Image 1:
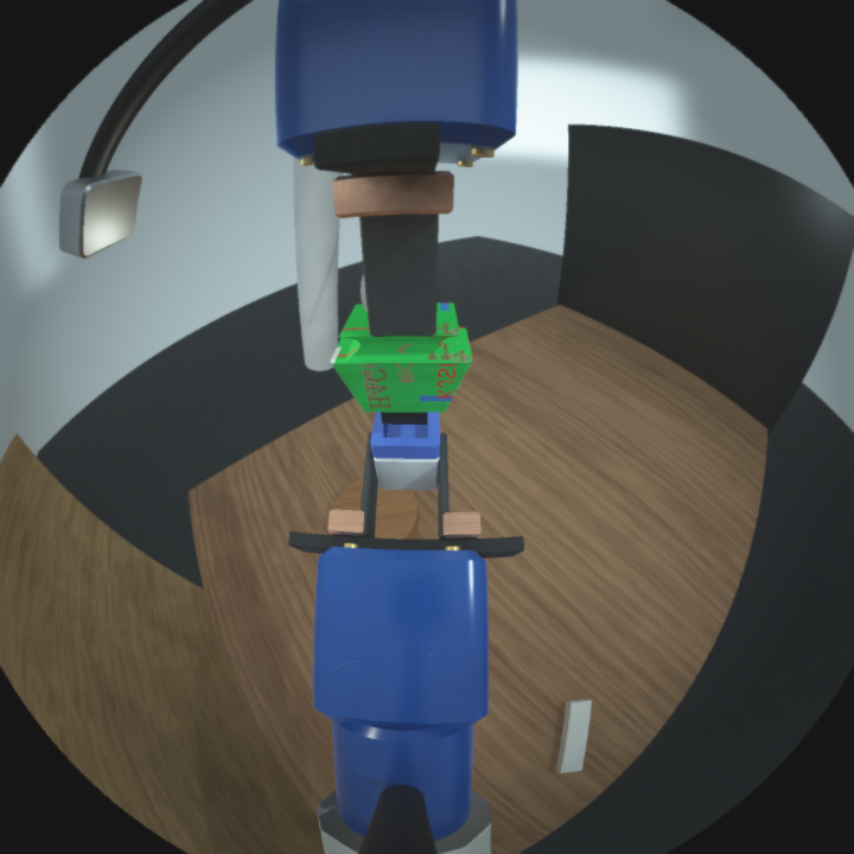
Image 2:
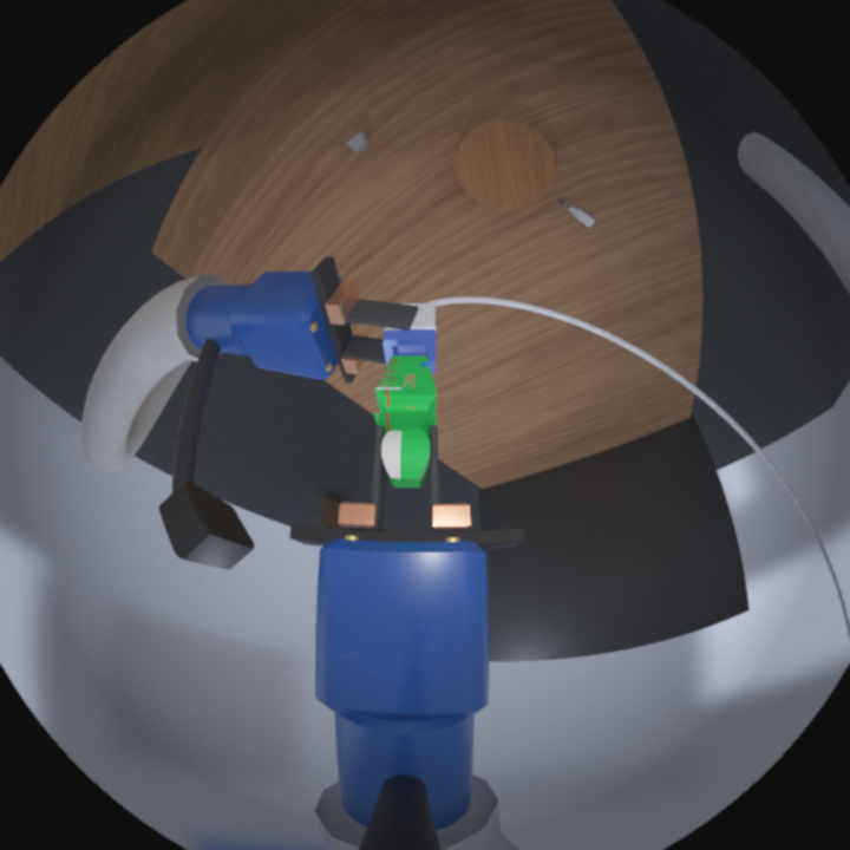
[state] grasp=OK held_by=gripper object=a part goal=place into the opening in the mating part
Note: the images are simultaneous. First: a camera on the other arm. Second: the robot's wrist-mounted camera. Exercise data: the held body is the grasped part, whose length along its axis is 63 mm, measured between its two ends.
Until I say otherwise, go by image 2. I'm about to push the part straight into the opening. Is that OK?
Yes. It's lined up and straight, so guide it straight in.

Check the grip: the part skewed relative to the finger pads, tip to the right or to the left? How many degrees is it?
0°

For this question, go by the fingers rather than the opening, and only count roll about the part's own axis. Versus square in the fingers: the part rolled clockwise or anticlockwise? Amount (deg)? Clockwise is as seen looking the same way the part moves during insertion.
0°
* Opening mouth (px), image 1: (406, 421)
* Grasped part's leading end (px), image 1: (406, 410)
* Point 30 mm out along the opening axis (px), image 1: (403, 359)
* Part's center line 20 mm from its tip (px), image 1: (403, 368)
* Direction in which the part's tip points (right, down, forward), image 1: [-0.01, 0.71, 0.70]
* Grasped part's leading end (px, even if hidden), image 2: (410, 366)
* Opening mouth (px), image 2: (410, 357)
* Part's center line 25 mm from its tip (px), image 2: (408, 406)
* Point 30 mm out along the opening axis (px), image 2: (408, 404)
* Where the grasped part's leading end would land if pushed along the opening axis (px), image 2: (410, 357)
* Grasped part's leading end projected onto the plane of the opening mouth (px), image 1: (406, 421)
